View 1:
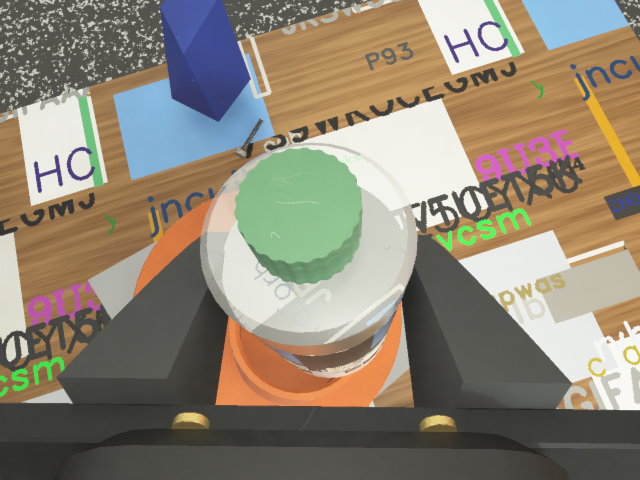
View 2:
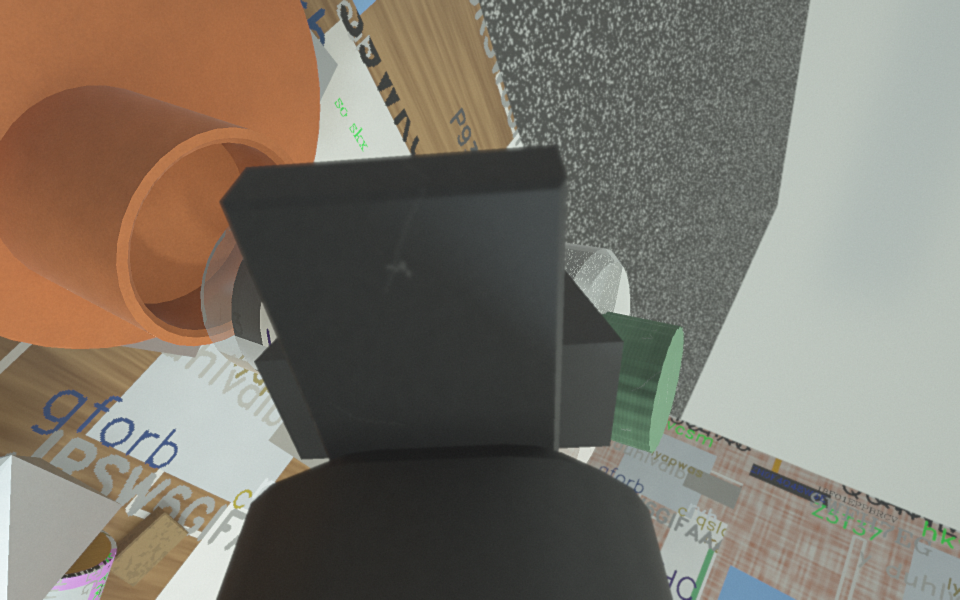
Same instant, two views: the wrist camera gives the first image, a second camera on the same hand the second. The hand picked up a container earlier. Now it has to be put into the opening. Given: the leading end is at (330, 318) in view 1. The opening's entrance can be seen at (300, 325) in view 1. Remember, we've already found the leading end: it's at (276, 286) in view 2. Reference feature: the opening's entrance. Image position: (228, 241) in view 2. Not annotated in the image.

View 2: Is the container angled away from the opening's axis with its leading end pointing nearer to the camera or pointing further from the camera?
further
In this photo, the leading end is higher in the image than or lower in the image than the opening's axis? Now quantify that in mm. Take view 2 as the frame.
5.4 mm lower
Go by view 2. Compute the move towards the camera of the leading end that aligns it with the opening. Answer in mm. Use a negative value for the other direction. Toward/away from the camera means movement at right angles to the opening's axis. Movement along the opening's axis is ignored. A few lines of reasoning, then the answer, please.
View 2: leading end at (276, 286), opening at (228, 241)
View 1: leading end at (330, 318), opening at (300, 325)
Let g be the gap along the axis, d the offset away from view 2's camera, and s the offset downward in view 2
s ≈ 5.4 mm
In view 2 it looks 13.9 mm out along the axis: 0.72 g + 0.69 d - 0.02 s = 13.9
In view 1 it looks 7.2 mm out along the axis: 0.23 g + 0.87 d - 0.44 s = 7.2
Solving: g = 11.9 mm, d = 7.9 mm
Answer: 7.9
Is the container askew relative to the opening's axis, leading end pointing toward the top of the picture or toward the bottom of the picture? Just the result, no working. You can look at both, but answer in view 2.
down
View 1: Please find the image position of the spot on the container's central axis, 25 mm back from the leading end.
(325, 302)
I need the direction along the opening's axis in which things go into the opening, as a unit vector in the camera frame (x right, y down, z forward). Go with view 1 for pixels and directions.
[-0.15, 0.39, 0.91]
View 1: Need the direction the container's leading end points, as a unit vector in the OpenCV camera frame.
[0.08, 0.37, 0.93]
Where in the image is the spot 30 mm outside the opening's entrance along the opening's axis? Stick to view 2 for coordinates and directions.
(326, 283)
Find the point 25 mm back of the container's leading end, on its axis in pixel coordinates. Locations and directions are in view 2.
(350, 306)
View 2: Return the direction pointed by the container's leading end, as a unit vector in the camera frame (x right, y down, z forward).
[-0.86, -0.19, 0.48]
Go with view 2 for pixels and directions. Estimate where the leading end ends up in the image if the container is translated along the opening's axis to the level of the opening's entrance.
(241, 271)
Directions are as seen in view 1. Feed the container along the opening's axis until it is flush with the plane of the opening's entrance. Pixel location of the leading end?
(325, 324)
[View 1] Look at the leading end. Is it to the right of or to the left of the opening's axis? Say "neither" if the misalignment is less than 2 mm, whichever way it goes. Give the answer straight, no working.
right
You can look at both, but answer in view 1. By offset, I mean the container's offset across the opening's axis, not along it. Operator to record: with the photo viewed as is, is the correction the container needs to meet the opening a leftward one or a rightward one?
Leftward
